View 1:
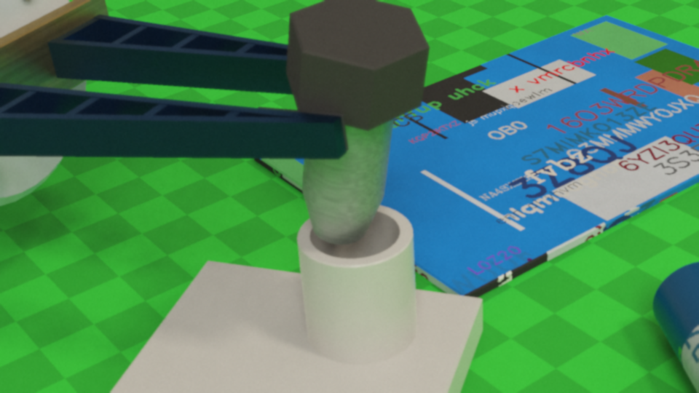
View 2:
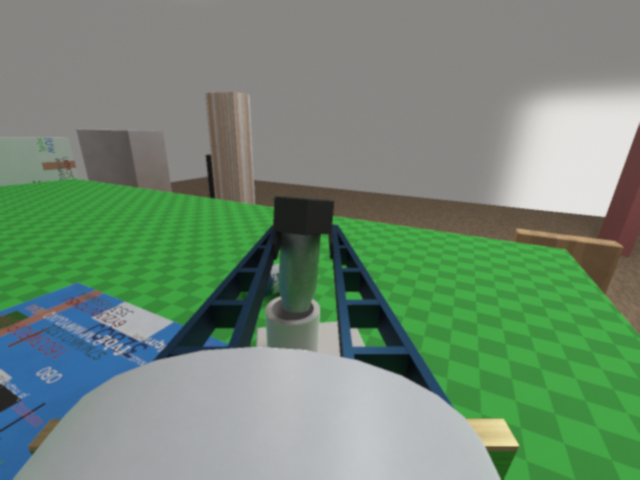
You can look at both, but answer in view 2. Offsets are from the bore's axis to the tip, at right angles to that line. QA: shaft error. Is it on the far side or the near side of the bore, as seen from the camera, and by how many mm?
Near side, 4 mm

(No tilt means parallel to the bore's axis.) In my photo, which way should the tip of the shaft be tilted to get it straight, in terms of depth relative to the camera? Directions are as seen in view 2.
Away from the camera

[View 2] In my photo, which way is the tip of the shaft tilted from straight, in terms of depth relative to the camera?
Toward the camera

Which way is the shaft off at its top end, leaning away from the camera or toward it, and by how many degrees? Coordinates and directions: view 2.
Away from the camera, 11°

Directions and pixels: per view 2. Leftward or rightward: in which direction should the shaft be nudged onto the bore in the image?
Leftward

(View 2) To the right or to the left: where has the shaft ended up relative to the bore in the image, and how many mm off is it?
To the right, 2 mm

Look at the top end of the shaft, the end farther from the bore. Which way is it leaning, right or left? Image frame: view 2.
Right

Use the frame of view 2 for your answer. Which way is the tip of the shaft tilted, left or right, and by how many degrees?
Left, 4 degrees
